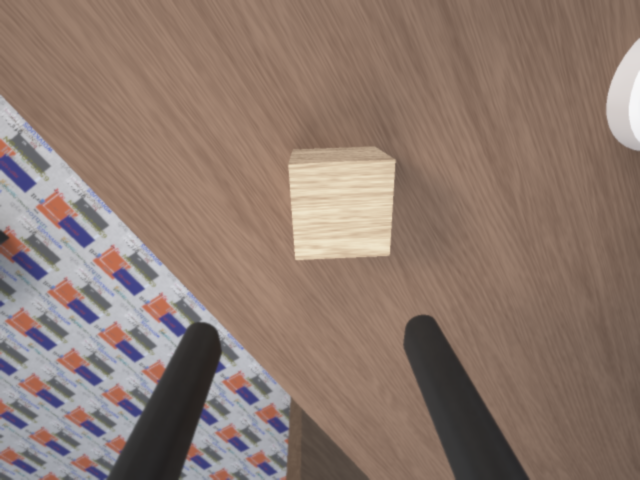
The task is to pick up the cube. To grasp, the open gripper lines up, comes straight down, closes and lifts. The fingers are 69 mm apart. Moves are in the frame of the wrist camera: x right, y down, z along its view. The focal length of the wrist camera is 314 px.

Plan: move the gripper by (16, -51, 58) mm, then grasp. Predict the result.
The fingers miss it, and close on air.

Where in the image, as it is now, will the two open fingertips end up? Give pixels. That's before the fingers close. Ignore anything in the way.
(282, 216) and (404, 213)

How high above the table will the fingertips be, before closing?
64 mm

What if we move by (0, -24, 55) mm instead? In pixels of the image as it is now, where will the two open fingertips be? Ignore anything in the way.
(252, 264) and (376, 261)

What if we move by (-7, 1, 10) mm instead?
(211, 333) and (379, 328)
